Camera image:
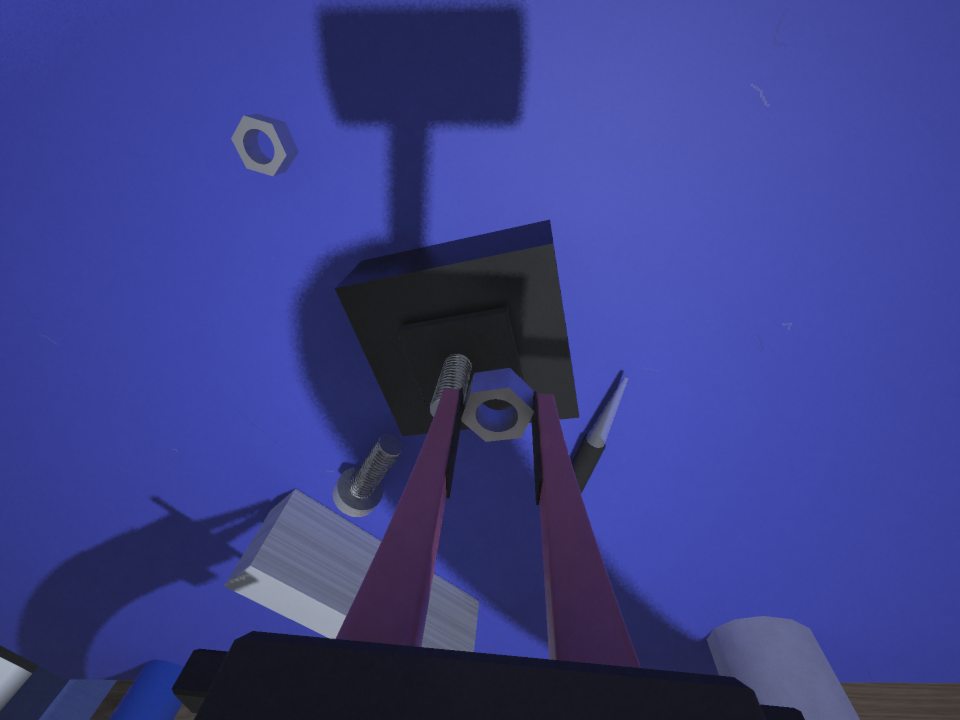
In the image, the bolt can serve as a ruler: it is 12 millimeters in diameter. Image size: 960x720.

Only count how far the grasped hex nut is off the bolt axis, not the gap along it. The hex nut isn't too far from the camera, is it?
No, it isn't.
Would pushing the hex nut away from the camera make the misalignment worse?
No
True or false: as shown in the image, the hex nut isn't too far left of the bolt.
True
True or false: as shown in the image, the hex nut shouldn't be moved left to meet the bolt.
False
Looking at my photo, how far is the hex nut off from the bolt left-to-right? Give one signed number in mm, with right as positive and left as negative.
+16 mm
